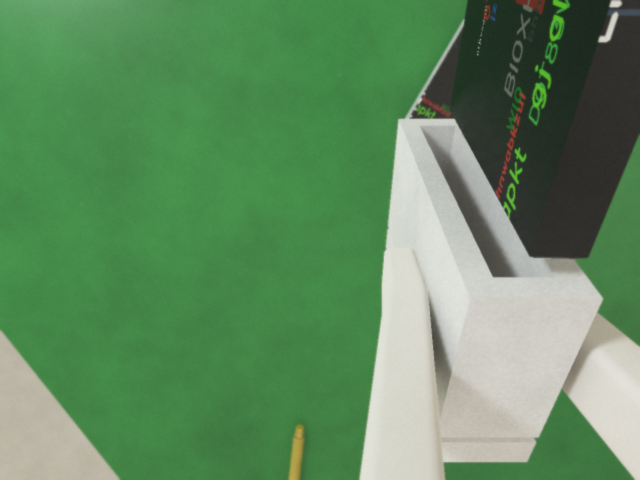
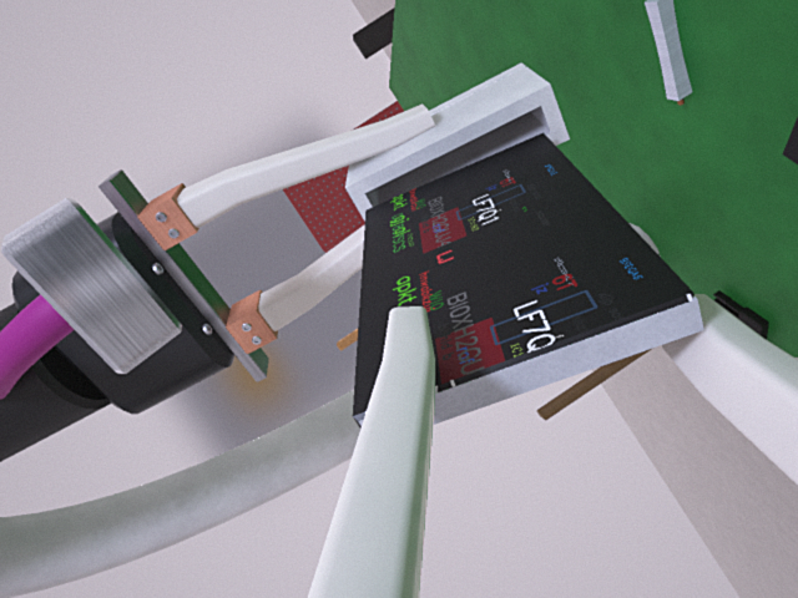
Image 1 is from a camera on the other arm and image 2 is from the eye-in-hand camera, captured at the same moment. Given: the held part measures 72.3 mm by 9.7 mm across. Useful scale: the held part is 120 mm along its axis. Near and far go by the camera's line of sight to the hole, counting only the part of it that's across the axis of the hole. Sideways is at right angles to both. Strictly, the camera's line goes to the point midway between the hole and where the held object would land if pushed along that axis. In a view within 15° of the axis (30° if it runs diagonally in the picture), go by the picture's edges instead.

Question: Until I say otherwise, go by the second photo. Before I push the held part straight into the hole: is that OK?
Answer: Not yet. Twist the held part 3° counterclockwise, as seen from its rear end. Move the held part 2.2 mm right and 5.4 mm closer to the camera. Then guide it straight in.
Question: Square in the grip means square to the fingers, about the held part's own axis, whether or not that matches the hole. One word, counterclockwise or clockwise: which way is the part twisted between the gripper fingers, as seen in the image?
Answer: counterclockwise
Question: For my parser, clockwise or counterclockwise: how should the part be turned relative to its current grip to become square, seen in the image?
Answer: clockwise
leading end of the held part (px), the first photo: (498, 167)
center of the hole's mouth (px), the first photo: (469, 181)
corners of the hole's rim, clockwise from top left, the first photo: (419, 125), (455, 125), (555, 277), (492, 277)
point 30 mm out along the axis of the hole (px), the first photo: (495, 51)
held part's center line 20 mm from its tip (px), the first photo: (519, 80)
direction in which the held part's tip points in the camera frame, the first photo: [0.00, 0.82, 0.57]
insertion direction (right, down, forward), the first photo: [0.00, 0.82, 0.57]
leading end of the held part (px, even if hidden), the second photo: (456, 182)
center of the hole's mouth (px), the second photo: (455, 163)
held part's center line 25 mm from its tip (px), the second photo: (464, 206)
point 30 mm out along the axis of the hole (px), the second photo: (465, 190)
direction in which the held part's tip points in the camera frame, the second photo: [-0.03, -0.51, 0.86]
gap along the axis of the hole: 4.8 mm
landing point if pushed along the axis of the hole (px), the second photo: (454, 178)
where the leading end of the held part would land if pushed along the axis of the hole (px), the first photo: (493, 186)
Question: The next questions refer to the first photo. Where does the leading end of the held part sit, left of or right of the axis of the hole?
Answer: right
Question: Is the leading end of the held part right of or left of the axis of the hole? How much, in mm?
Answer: 5.8 mm right
